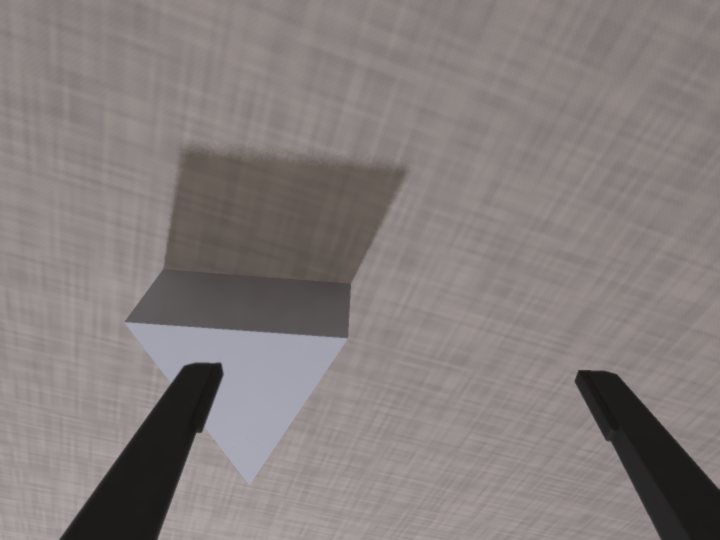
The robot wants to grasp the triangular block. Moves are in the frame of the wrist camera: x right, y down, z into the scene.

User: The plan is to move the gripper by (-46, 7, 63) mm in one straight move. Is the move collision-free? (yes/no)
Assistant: no

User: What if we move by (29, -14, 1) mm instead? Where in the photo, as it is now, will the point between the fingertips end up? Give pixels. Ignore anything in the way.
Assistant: (513, 315)

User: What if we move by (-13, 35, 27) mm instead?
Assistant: (350, 464)

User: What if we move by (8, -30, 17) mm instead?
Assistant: (423, 255)

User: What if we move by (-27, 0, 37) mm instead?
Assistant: (309, 346)

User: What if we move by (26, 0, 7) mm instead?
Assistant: (492, 365)

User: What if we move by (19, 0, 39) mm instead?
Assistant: (444, 345)
